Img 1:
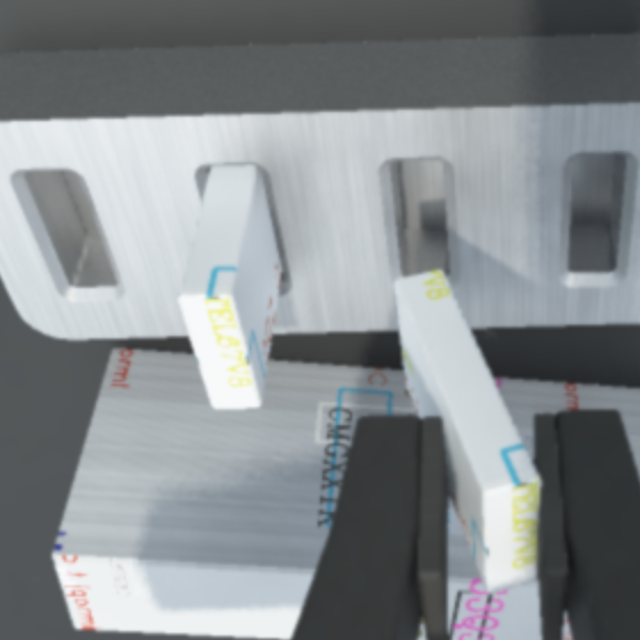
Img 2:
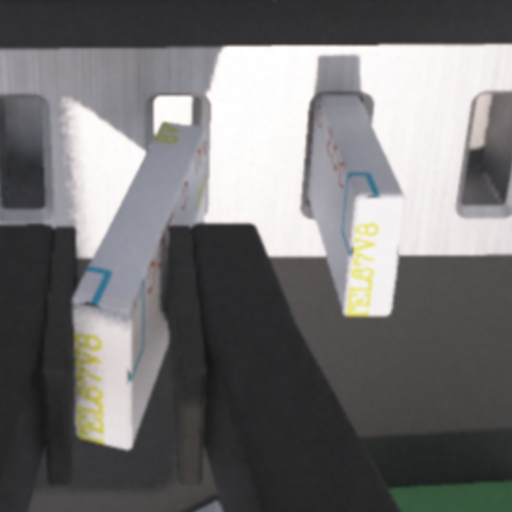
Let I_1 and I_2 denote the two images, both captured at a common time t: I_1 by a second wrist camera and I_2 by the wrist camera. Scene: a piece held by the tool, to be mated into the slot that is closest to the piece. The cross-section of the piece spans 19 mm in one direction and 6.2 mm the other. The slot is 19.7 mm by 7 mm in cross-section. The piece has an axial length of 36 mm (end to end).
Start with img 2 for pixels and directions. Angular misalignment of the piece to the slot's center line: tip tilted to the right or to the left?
Right

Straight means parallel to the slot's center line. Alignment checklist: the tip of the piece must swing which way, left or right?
left

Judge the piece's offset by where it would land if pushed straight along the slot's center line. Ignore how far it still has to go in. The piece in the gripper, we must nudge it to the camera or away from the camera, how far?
Away from the camera, 5.3 mm.

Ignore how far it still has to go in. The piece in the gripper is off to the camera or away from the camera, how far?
To the camera, 5.3 mm.

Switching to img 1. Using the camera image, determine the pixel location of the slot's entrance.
(421, 228)

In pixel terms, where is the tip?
(423, 329)

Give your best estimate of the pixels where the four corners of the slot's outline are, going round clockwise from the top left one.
(388, 167), (443, 165), (450, 283), (401, 285)

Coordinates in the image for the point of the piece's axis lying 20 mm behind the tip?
(469, 438)

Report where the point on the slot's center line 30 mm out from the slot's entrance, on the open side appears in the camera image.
(415, 390)

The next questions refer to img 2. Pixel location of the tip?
(183, 183)

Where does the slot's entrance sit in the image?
(178, 159)

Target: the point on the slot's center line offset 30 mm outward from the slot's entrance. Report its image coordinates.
(192, 294)

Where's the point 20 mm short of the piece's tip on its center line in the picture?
(142, 279)

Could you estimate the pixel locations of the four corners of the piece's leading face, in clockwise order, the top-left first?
(161, 119), (207, 125), (204, 245), (160, 237)

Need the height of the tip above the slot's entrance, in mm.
14.2 mm

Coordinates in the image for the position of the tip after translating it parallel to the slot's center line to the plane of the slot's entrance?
(177, 128)

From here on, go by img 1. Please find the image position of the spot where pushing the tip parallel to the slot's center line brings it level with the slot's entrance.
(425, 259)

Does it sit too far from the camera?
Yes.

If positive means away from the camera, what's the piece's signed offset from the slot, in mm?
+5.2 mm
